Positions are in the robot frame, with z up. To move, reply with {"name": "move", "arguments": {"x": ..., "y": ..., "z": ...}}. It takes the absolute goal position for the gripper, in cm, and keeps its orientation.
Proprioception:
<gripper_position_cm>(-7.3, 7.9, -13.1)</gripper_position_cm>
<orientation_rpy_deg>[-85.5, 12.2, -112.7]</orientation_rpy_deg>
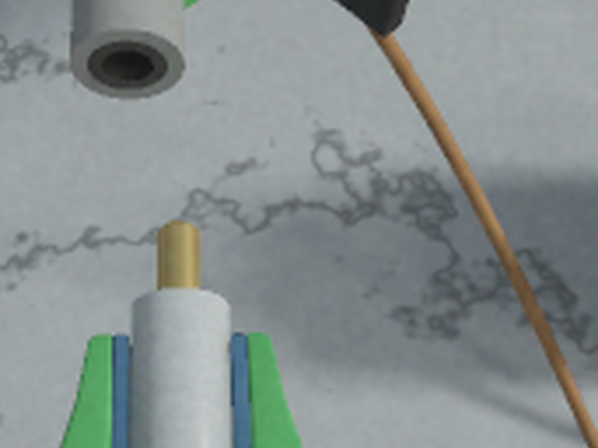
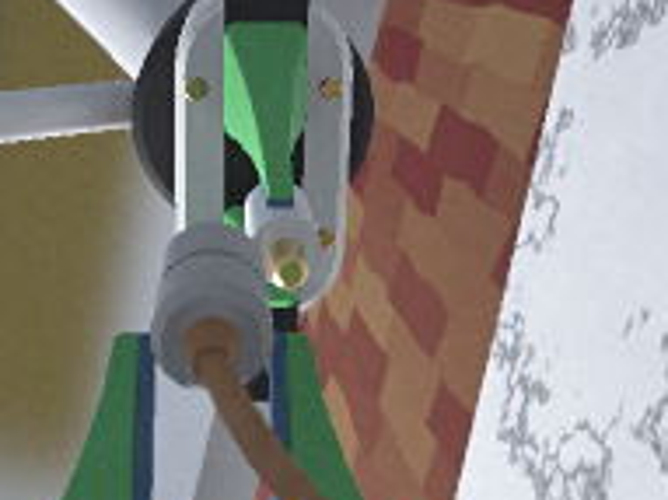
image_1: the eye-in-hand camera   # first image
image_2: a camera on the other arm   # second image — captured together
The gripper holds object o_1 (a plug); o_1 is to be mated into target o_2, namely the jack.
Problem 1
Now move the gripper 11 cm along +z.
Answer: {"name": "move", "arguments": {"x": -7.3, "y": 7.9, "z": -2.1}}
